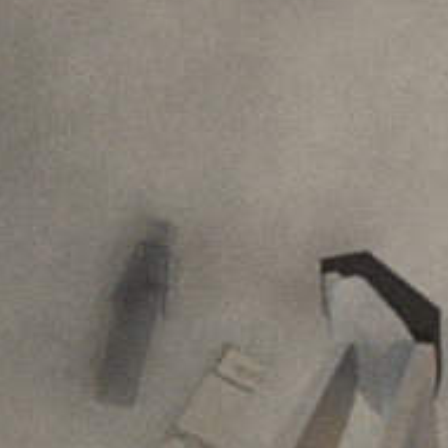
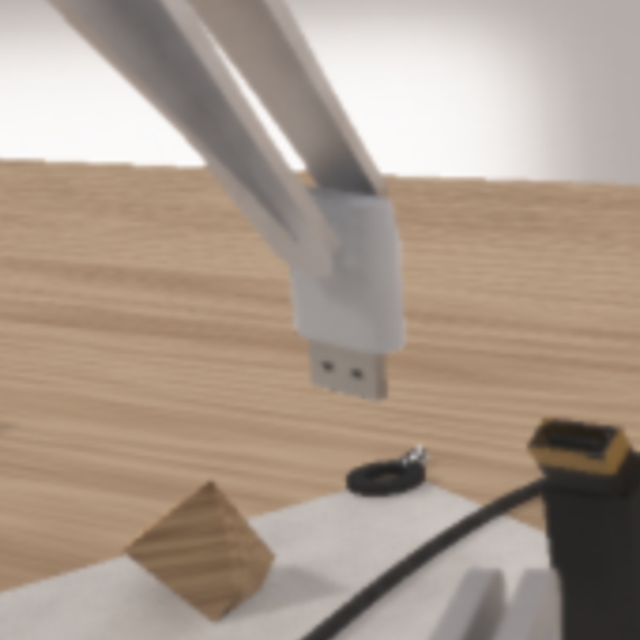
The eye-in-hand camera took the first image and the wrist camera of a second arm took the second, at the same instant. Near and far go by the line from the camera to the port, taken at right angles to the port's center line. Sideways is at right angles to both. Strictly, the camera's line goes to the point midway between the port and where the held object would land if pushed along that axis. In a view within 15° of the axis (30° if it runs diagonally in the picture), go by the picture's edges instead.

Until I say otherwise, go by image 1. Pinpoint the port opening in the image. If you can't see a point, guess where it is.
(409, 387)

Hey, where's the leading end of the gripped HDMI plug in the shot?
(335, 302)

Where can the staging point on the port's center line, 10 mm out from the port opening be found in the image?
(403, 407)

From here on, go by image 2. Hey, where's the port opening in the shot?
(573, 436)

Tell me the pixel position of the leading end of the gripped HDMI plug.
(353, 390)

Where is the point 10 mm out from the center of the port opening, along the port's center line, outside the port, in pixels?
(550, 398)

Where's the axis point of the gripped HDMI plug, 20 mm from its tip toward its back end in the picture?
(345, 275)

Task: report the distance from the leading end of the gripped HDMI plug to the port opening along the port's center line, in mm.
19.9

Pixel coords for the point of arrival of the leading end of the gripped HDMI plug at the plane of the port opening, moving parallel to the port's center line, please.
(408, 464)

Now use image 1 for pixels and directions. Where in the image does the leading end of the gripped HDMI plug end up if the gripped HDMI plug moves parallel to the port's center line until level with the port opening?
(355, 268)

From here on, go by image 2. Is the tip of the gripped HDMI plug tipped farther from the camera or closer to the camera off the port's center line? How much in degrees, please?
15.4° closer

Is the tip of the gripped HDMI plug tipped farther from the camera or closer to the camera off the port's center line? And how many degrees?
15.4° closer

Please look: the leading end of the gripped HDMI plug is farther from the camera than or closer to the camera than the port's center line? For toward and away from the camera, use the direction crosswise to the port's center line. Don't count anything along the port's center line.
Farther

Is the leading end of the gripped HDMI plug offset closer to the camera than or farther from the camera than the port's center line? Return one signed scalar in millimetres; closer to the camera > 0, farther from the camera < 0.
-17.6

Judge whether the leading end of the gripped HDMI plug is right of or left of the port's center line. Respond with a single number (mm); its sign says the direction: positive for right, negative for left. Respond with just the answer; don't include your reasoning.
-27.2

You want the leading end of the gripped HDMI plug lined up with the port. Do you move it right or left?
Right
